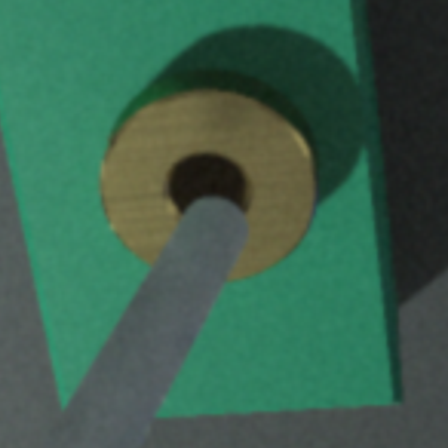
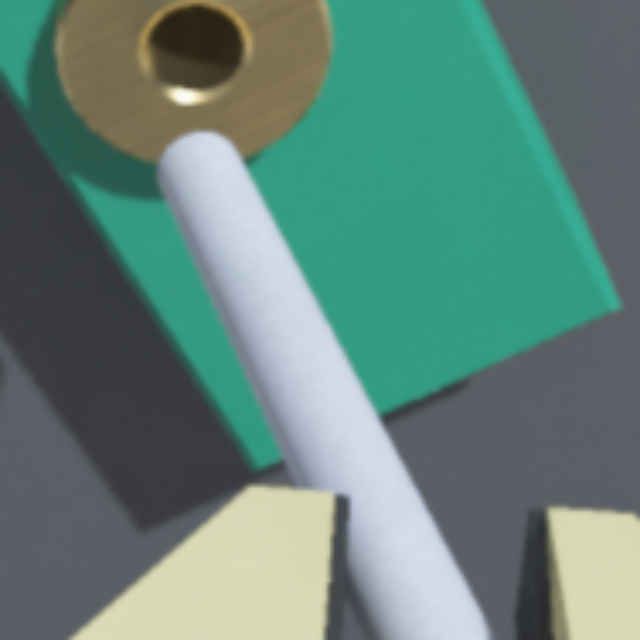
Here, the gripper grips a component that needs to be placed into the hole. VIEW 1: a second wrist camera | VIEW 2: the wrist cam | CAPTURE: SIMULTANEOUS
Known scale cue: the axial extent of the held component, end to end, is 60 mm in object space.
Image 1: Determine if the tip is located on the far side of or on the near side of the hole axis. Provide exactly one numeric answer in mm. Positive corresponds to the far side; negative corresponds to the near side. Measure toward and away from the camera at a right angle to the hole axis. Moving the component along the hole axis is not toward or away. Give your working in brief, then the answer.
Image 1: tip at (215, 228), hole at (207, 191)
Image 2: tip at (198, 169), hole at (195, 51)
Let g be the gap along the axis, d the offset away from image 1's camera, and s the offset to the right in image 1
s ≈ 1.2 mm
In image 1 it looks 3.1 mm out along the axis: 0.47 g + 0.88 d - 0.01 s = 3.1
In image 2 it looks 8.5 mm out along the axis: 0.46 g - 0.89 d + 0.08 s = 8.5
Solving: g = 12.3 mm, d = -3.1 mm
Final answer: -3.1
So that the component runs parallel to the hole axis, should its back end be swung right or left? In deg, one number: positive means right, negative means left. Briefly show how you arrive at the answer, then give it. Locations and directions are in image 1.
Tip at (215, 228)
30 mm back along its center line: (120, 394)
If it were straight, that would be at (189, 420)
The difference has a component of 71.4 px left
At about 13.44 px/mm, that's 71.4 / 13.44 = 5.3 mm
Its back end leans asin(5.3 / 30) = 10° that way, so its tip points right
Final answer: 10
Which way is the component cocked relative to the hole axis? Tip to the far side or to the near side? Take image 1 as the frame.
far side
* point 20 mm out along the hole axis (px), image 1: (191, 297)
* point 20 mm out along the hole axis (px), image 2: (213, 183)
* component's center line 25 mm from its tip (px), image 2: (293, 363)
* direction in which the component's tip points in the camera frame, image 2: [-0.30, -0.50, 0.81]
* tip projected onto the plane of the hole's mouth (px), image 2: (188, 88)
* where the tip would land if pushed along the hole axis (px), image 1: (223, 166)
